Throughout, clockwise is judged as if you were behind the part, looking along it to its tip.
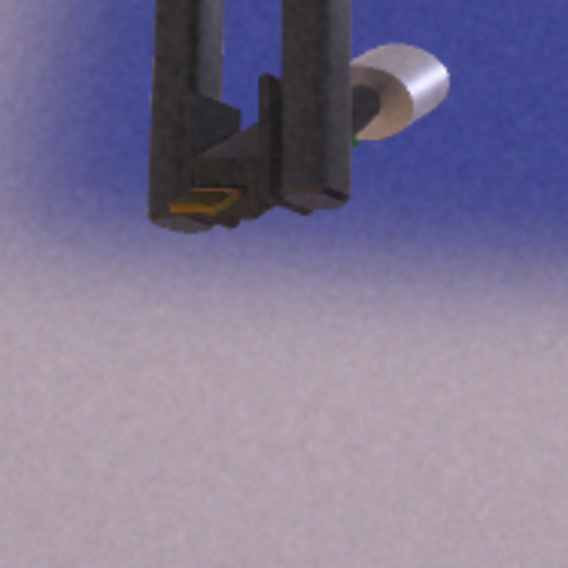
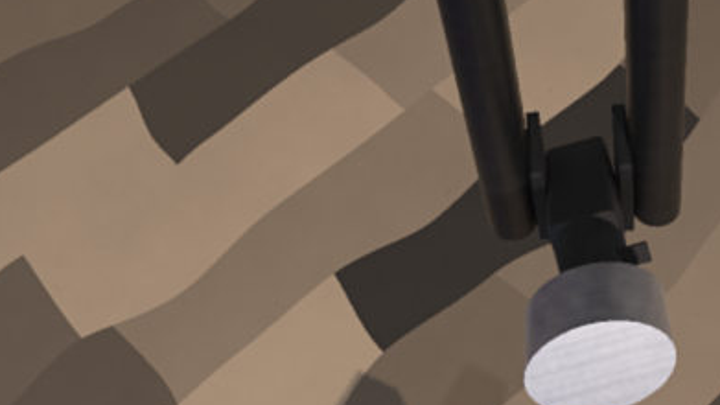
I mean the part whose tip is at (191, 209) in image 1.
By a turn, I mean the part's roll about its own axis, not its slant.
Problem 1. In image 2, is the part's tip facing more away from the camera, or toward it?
Away
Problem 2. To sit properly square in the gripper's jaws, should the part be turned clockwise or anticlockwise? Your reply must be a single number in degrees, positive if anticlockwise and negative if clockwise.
-11
